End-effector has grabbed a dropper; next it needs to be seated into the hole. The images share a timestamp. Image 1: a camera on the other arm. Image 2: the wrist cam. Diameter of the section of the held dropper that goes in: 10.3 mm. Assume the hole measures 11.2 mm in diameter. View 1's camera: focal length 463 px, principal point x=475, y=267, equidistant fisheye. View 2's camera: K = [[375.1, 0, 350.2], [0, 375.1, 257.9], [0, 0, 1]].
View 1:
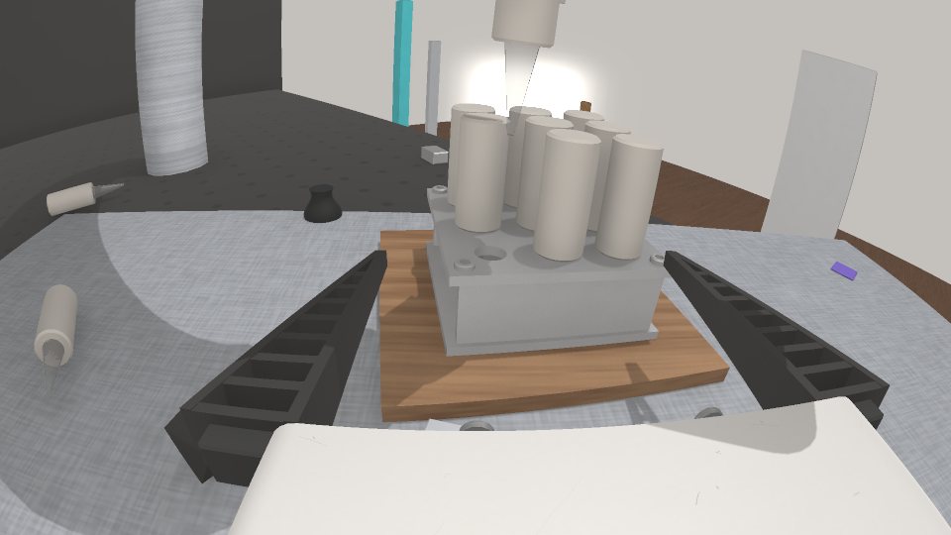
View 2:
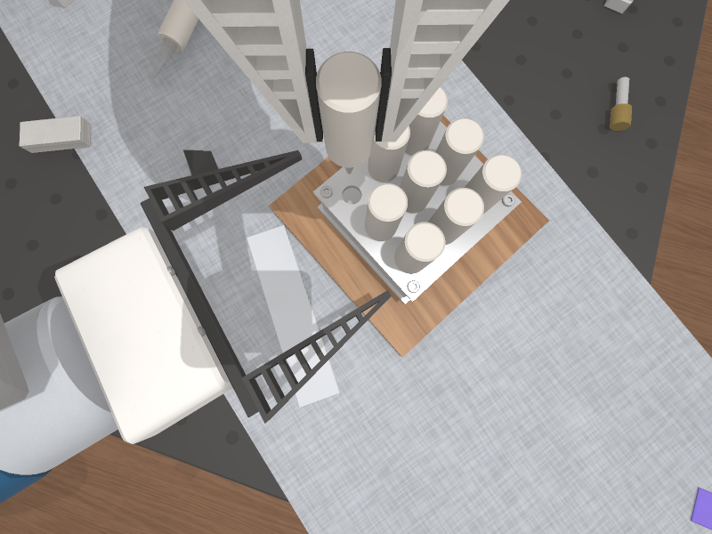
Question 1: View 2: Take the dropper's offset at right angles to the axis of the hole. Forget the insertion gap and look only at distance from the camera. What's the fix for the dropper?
Move it away from the camera.
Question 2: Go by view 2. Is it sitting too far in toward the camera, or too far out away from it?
Too far in toward the camera
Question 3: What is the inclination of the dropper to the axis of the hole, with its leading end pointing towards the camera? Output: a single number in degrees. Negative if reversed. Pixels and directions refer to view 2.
-2.6
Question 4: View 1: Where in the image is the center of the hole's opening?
x=490, y=253
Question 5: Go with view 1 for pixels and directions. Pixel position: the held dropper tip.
x=510, y=134
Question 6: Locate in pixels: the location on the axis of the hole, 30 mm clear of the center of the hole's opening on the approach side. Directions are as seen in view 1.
x=497, y=168
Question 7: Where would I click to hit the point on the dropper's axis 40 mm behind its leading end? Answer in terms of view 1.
x=527, y=3
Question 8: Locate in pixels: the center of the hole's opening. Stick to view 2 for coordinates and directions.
x=351, y=194
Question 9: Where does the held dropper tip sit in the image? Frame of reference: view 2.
x=349, y=172
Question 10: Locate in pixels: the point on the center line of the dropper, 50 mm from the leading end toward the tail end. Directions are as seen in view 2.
x=348, y=116
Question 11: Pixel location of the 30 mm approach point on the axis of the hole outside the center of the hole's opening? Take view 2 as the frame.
x=351, y=174
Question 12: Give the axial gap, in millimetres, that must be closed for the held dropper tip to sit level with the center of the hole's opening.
42 mm
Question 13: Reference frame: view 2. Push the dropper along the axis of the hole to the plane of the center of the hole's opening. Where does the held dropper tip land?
x=349, y=201
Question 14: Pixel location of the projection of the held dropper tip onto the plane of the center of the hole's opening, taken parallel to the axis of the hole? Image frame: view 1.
x=498, y=257
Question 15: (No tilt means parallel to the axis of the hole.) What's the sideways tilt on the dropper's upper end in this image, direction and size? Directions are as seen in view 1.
Right, 2.4°
